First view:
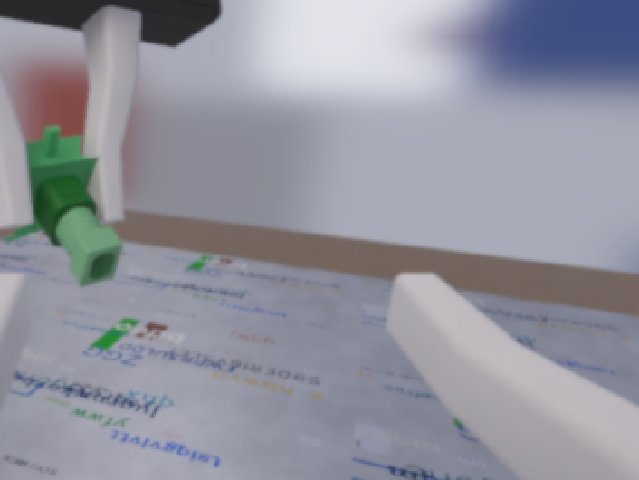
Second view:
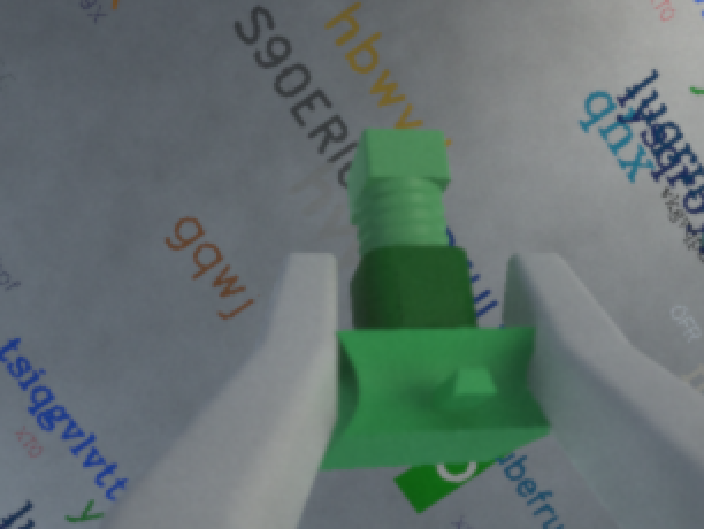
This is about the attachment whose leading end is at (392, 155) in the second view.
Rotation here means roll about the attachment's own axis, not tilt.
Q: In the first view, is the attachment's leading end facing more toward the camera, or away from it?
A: toward
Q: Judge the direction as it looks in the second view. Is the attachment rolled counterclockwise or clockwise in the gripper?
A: clockwise
